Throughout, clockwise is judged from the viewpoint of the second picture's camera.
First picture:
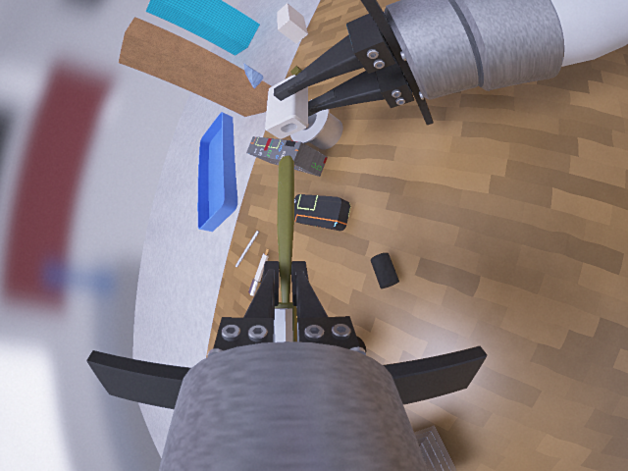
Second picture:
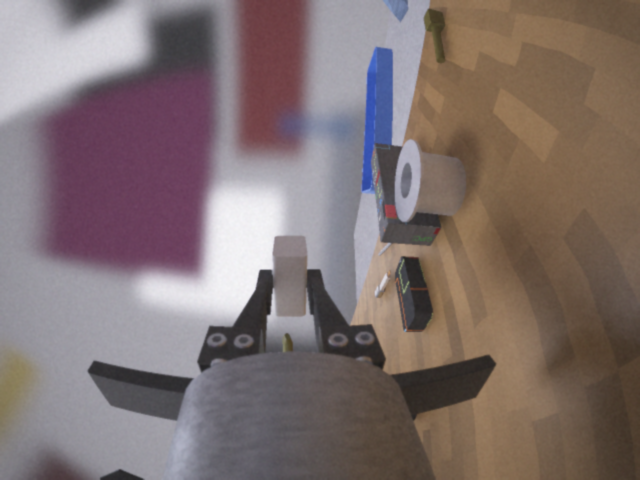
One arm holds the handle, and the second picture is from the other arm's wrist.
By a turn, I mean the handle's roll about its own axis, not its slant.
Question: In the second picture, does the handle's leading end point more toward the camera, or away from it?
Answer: Toward

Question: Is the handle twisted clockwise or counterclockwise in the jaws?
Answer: Clockwise

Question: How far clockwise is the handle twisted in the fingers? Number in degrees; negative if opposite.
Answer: +24
